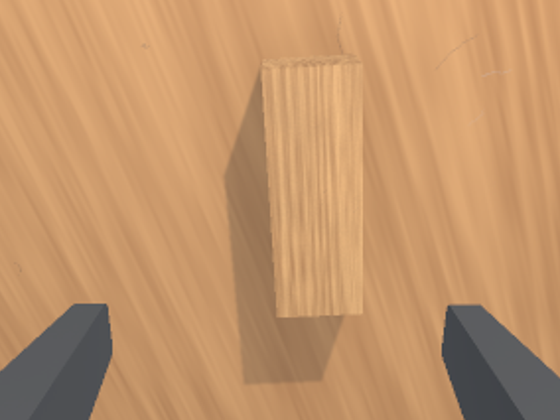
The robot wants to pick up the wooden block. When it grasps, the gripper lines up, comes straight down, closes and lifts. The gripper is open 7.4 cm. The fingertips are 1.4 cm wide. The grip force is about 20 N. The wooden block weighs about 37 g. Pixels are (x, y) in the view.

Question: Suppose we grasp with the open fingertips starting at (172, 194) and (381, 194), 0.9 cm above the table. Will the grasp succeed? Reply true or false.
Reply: true
